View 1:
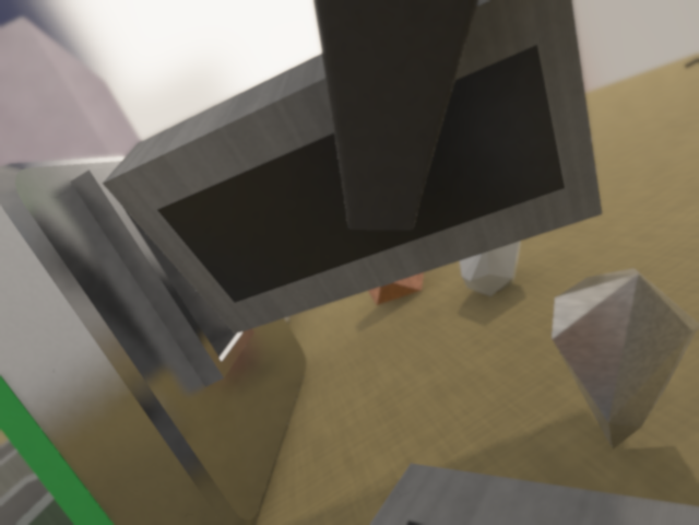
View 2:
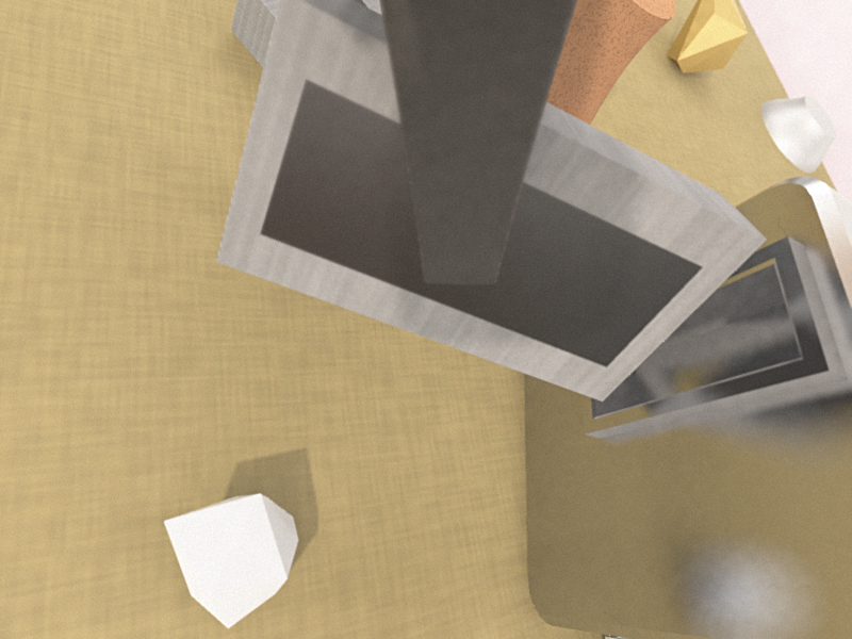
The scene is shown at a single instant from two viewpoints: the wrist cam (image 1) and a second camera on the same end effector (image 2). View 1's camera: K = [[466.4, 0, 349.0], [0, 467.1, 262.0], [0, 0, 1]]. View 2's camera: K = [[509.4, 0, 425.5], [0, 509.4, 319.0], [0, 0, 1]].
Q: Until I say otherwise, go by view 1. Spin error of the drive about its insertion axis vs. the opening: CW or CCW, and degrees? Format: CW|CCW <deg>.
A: CCW 23

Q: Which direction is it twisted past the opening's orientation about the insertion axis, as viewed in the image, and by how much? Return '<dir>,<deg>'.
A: counterclockwise,23

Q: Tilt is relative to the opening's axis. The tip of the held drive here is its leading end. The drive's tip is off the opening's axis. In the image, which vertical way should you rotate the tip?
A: Down

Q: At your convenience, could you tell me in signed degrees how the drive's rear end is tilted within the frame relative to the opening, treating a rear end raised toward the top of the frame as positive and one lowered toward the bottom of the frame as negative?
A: -6°

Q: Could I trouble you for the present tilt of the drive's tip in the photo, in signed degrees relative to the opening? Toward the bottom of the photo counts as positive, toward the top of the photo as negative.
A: -6°

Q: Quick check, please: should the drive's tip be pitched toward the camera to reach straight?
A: Yes

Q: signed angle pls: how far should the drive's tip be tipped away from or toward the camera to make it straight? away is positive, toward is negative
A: -7°

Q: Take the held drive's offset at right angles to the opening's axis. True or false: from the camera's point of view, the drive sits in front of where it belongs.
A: True

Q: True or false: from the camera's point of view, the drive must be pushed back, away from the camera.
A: True

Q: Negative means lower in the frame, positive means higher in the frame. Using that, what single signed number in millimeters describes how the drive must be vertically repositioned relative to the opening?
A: -3 mm
